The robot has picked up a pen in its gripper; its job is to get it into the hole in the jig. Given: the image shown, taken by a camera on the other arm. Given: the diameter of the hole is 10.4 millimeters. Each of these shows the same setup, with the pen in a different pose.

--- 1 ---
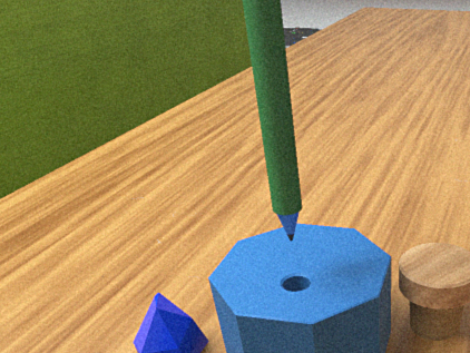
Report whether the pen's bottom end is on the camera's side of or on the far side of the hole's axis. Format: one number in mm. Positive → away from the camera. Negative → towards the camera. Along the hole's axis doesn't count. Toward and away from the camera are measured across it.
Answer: 0
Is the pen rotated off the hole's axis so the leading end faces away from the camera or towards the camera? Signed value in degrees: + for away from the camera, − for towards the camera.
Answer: -0.2
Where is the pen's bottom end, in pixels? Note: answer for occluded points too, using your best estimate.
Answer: [291, 240]

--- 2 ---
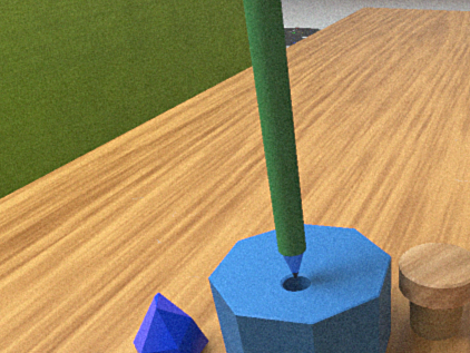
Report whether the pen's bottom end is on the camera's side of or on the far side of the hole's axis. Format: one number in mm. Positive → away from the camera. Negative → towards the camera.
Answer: 0
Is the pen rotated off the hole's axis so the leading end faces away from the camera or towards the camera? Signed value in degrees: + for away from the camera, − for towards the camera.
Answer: 0.0
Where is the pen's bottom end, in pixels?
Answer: [295, 277]

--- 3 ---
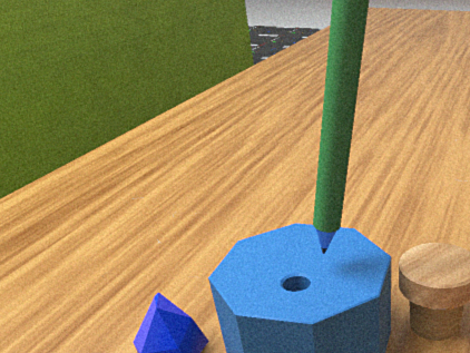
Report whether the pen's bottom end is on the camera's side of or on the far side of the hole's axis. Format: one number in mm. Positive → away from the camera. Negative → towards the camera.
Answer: 6
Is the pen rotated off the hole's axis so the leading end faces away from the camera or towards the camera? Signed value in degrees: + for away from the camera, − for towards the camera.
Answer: 4.0
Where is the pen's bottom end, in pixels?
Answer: [323, 253]

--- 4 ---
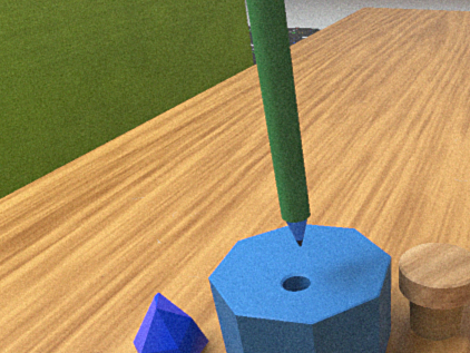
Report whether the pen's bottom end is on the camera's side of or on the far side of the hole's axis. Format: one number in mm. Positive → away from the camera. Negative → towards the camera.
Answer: 2
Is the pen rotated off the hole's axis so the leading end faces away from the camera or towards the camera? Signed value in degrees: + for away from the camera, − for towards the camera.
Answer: 1.2
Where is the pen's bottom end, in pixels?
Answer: [300, 245]

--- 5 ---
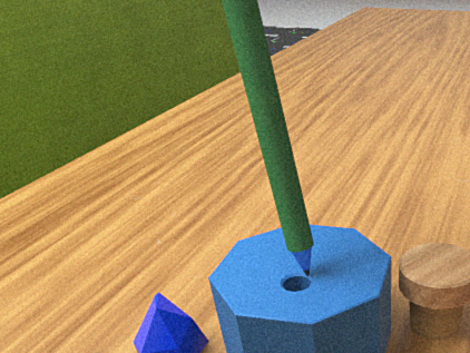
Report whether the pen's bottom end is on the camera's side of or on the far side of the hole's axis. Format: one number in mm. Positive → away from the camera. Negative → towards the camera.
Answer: 3
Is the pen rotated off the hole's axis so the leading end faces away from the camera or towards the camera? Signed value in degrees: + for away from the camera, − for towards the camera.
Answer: -7.4
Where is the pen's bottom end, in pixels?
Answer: [307, 275]

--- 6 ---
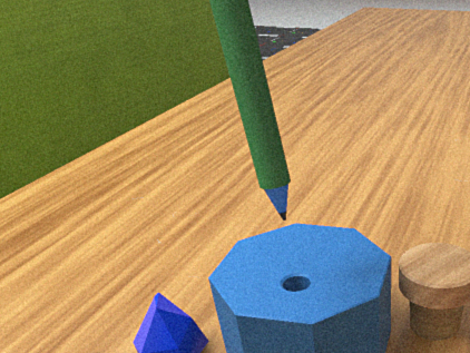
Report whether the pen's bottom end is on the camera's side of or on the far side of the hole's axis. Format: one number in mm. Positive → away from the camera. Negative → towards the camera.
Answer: -6
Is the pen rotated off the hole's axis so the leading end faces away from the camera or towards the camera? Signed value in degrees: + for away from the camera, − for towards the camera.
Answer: -7.5
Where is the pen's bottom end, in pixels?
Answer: [284, 219]

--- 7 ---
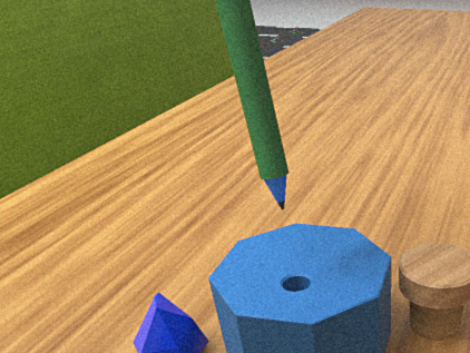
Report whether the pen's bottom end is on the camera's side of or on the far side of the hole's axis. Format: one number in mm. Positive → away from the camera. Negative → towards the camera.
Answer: 9
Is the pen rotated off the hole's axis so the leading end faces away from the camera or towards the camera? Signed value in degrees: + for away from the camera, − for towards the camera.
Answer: -10.3
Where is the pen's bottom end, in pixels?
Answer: [282, 209]
